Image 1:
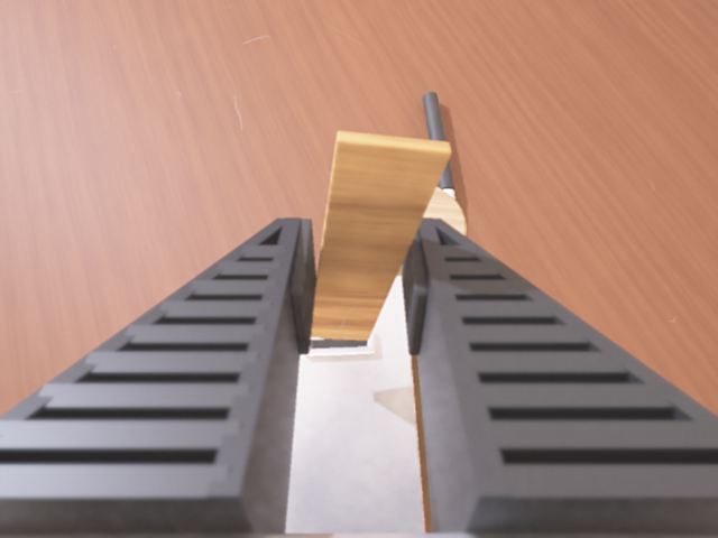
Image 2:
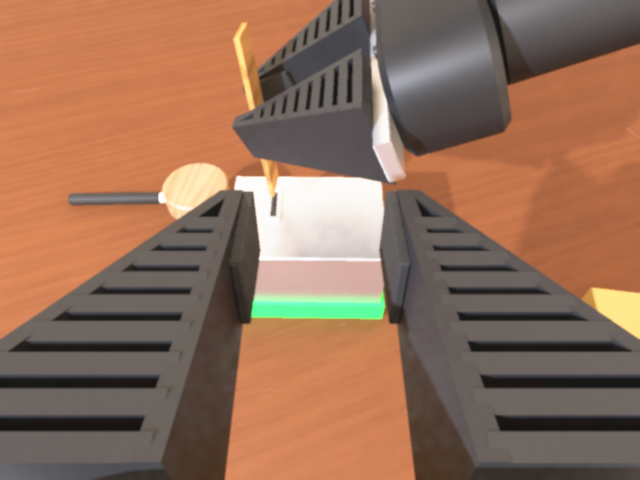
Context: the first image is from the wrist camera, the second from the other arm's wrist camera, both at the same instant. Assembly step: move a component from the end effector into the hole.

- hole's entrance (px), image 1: (339, 342)
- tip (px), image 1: (338, 335)
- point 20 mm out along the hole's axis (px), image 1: (336, 323)
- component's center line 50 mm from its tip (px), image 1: (366, 240)
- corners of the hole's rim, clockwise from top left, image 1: (310, 338), (368, 336), (368, 346), (310, 348)
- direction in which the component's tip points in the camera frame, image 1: [-0.15, 0.50, 0.86]
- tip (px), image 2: (274, 186)
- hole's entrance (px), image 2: (273, 202)
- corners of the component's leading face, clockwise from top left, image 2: (274, 176), (278, 176), (274, 196), (269, 196)
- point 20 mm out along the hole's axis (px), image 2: (270, 175)
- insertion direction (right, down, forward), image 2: [0.00, 0.61, 0.79]
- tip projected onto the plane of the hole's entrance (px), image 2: (276, 202)
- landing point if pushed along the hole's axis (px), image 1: (340, 346)

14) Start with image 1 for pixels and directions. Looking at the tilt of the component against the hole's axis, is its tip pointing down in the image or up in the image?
down

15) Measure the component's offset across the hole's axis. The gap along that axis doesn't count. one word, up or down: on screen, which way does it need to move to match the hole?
up

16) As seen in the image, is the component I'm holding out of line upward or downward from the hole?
downward

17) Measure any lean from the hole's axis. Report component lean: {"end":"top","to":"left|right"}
{"end":"top","to":"right"}

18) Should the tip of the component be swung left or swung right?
It should be swung right.

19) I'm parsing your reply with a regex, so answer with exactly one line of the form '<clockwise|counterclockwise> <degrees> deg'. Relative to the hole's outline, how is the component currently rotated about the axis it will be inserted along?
clockwise 2 deg

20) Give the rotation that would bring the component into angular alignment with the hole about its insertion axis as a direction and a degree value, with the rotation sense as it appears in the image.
anticlockwise 2 deg

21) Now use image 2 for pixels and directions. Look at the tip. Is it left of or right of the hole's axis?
right

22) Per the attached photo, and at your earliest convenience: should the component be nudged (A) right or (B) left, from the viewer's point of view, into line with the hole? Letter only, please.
B
